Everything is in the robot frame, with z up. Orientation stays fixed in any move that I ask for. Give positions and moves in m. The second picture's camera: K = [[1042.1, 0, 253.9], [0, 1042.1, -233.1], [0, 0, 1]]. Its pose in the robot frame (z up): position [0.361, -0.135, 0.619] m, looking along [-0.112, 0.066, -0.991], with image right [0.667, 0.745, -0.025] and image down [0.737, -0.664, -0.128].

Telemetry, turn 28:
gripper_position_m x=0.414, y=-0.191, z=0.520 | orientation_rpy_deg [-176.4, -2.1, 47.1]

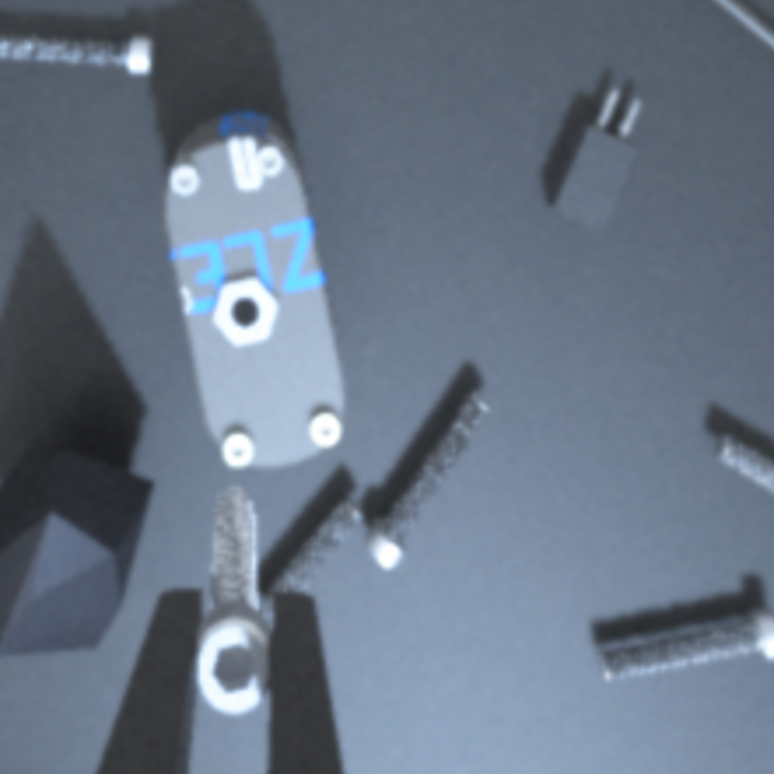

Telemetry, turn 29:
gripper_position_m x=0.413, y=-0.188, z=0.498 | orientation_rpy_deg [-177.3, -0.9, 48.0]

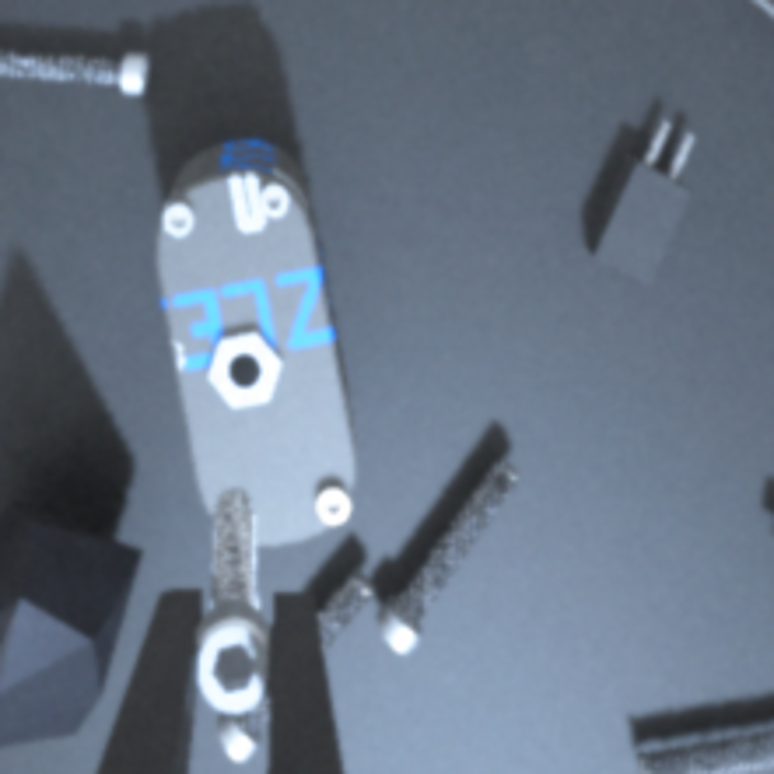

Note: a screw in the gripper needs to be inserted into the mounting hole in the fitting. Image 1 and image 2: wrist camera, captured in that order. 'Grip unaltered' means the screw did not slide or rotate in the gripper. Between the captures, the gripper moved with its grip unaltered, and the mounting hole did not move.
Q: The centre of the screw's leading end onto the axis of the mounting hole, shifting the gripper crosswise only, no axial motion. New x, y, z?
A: x=0.413, y=-0.188, z=0.498

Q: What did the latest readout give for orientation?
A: [-177.3, -0.9, 48.0]

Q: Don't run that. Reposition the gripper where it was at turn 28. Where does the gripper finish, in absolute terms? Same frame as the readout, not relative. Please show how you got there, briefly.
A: Now at x=0.413, y=-0.188, z=0.498
Move by x=0.001, y=-0.003, z=0.022
x: 0.413 + 0.001 = 0.414
y: -0.188 - 0.003 = -0.191
z: 0.498 + 0.022 = 0.520
So: x=0.414, y=-0.191, z=0.520
